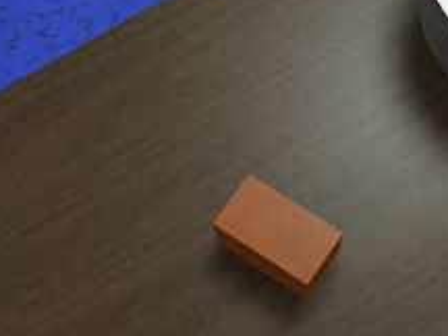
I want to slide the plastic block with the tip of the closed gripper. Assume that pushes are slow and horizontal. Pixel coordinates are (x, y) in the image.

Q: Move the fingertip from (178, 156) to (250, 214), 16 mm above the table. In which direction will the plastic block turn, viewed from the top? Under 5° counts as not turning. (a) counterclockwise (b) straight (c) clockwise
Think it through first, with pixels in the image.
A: In the image, it goes mostly right.
The center of mass is at (277, 237).
The push's line passes through the center of mass.
Pushing right, through the center of mass, slides it with almost no turn.
Answer: b
